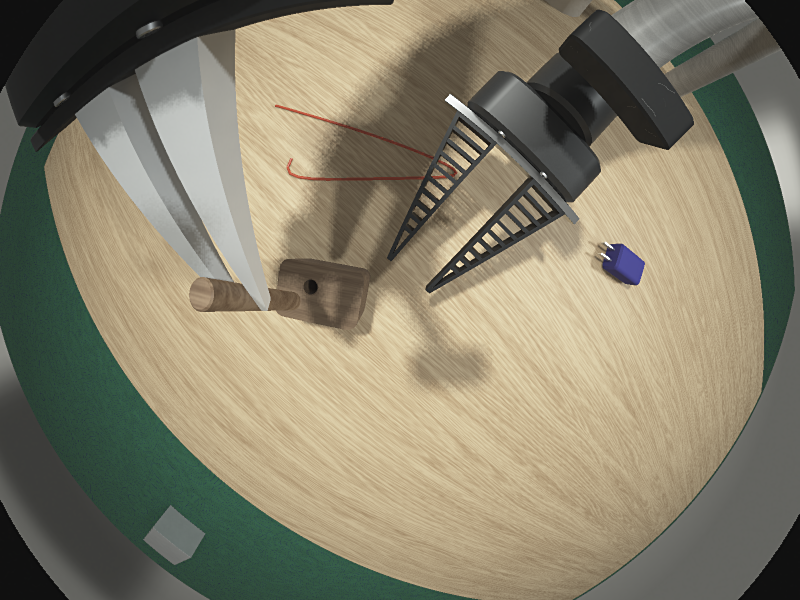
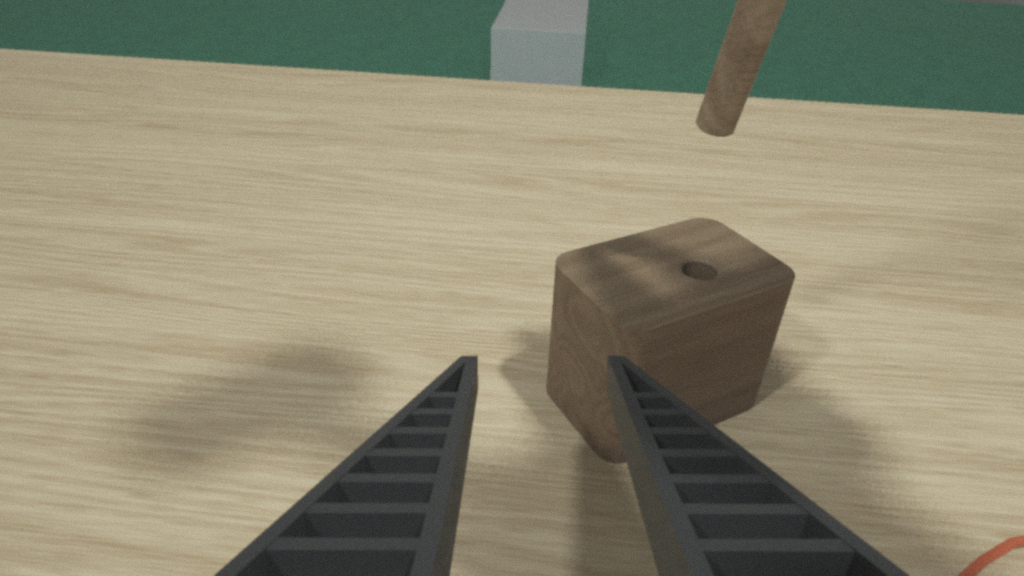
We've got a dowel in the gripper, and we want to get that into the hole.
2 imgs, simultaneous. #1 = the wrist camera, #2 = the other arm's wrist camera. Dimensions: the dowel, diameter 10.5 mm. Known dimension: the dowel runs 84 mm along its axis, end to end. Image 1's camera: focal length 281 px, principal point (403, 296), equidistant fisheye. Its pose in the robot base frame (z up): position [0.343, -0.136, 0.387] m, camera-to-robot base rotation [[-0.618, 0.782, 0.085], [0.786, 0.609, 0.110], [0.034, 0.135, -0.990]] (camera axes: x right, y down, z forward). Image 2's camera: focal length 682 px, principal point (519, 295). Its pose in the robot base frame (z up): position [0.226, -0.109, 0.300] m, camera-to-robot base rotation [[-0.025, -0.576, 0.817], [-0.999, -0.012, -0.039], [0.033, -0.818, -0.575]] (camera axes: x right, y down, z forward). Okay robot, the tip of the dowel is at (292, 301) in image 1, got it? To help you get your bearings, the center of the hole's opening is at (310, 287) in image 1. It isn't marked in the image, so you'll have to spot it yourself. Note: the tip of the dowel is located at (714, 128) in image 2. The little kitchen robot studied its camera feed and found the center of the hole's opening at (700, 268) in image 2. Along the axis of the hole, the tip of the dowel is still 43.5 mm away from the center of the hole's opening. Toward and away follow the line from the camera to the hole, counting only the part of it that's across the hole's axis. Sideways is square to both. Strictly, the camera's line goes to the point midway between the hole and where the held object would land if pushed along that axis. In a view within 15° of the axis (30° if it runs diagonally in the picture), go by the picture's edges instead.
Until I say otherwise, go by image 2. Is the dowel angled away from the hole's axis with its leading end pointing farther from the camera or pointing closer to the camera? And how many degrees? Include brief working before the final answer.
If it were straight, the dowel would be seen about 70° from end-on
It's seen about 65° from end-on
Its back end leans 70 - 65 = 5° closer to the camera, so its leading end points farther from the camera
So: Farther, 5 degrees

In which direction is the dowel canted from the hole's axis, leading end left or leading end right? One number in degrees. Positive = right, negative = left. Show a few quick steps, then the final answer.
Leading end at (714, 128)
30 mm back along its center line: (756, 14)
If it were straight, that would be at (738, 8)
The difference has a component of 18.9 px right
At about 4.35 px/mm, that's 18.9 / 4.35 = 4.3 mm
Its back end leans asin(4.3 / 30) = 8° that way, so its leading end points left
So: -8
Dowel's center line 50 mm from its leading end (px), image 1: (251, 298)
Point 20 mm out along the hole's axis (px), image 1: (301, 290)
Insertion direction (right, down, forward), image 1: [-0.03, -0.13, 0.99]
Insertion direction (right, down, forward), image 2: [-0.03, 0.82, 0.57]
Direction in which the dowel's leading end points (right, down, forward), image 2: [-0.14, 0.72, 0.68]
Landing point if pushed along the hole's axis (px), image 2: (685, 266)
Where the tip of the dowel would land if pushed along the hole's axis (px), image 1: (313, 292)

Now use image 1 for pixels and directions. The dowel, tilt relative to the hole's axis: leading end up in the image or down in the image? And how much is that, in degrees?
Down, 9 degrees

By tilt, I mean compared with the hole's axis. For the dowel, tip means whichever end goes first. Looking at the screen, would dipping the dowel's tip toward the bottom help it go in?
No
